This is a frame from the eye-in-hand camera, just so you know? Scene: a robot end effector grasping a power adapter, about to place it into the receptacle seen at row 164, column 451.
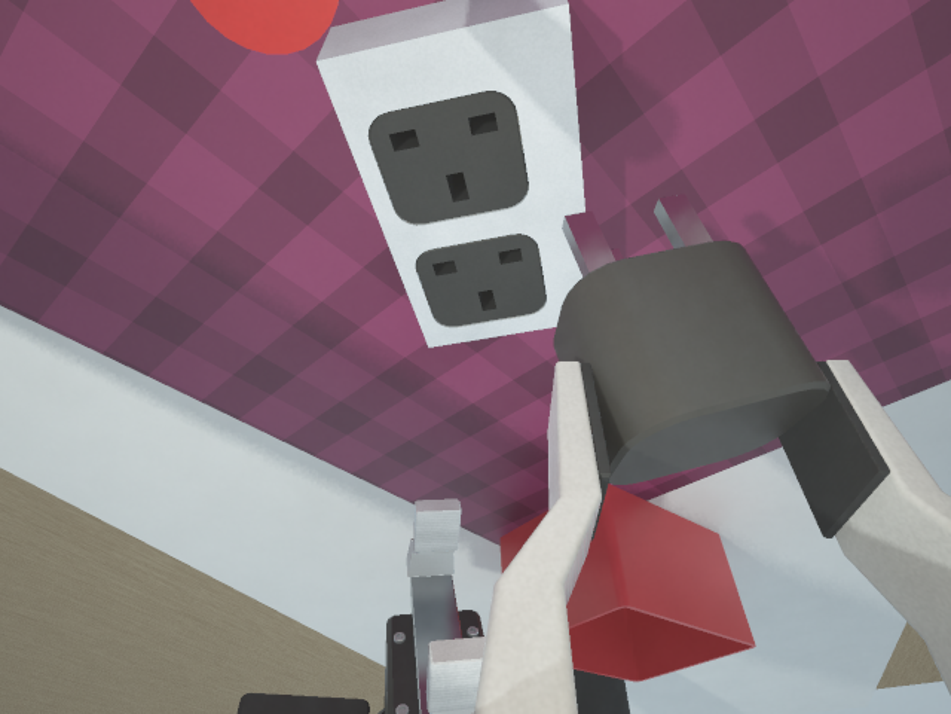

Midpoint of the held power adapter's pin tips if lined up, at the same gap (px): (450, 248)
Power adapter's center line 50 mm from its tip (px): (706, 429)
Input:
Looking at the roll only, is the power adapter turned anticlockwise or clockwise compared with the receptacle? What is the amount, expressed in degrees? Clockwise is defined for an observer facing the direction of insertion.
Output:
Clockwise, 11 deg
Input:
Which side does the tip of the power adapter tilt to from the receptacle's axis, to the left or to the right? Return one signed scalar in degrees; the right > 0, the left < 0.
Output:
-10
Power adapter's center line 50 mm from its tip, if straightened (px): (665, 405)
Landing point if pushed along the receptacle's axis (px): (587, 156)
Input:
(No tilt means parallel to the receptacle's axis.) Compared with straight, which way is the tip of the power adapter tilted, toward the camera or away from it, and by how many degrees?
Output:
Toward the camera, 15°
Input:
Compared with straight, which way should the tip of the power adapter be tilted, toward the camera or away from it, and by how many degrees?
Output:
Away from the camera, 15°
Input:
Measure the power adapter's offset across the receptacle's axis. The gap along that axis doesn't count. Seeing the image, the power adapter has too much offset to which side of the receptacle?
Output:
The right
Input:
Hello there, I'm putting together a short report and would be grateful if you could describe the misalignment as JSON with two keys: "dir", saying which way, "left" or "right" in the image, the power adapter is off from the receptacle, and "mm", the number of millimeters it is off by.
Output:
{"dir": "right", "mm": 38.2}
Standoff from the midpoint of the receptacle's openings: 39.5 mm
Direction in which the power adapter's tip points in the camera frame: [-0.26, -0.84, 0.48]
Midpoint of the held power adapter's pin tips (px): (613, 238)
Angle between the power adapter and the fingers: 21 deg
